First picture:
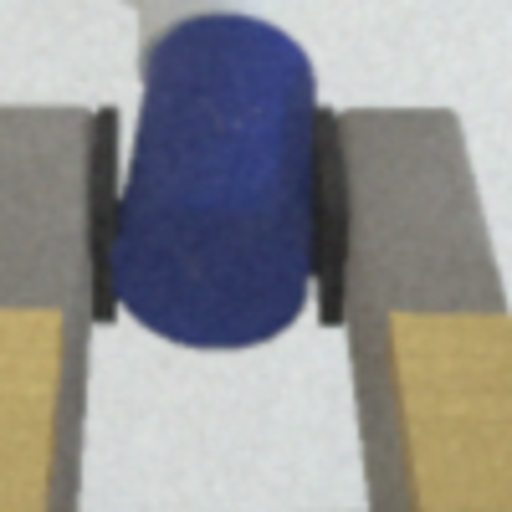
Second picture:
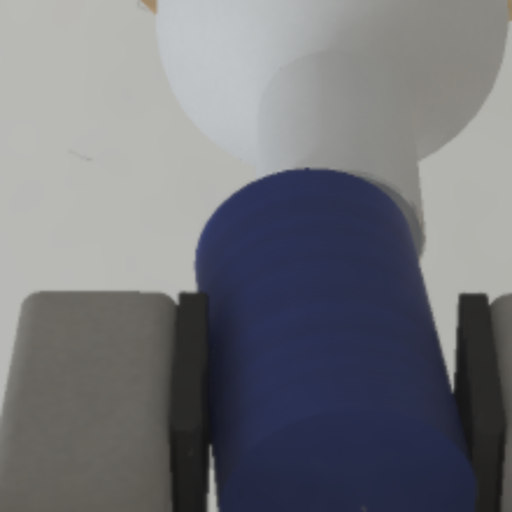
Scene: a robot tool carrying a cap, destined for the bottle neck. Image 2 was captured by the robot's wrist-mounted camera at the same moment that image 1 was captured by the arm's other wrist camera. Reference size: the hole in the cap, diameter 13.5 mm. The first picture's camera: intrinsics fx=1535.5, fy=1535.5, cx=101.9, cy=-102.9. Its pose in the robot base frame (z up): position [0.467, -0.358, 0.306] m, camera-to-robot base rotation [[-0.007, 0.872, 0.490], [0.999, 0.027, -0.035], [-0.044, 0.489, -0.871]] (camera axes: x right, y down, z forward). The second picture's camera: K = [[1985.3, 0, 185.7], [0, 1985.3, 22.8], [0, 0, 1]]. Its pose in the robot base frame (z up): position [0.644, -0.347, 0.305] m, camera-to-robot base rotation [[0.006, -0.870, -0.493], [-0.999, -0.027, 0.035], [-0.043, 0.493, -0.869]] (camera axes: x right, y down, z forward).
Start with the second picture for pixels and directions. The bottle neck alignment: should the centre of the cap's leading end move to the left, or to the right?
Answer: right

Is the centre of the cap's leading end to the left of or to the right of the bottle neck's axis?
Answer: left

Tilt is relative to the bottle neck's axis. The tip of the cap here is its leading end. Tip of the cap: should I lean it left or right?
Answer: Right.

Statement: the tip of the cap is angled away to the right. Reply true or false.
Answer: false
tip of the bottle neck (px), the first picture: (202, 69)
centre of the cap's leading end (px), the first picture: (230, 82)
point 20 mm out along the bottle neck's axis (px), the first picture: (205, 204)
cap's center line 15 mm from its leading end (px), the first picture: (219, 182)
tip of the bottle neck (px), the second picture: (340, 242)
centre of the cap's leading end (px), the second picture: (304, 257)
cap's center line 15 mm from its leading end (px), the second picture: (326, 387)
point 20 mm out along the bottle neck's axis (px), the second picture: (347, 418)
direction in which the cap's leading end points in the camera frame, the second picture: [-0.05, -0.49, 0.87]
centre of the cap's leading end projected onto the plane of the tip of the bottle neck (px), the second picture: (303, 241)
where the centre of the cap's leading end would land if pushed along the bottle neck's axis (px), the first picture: (230, 69)

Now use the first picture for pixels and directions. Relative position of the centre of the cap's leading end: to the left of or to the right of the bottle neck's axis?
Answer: right
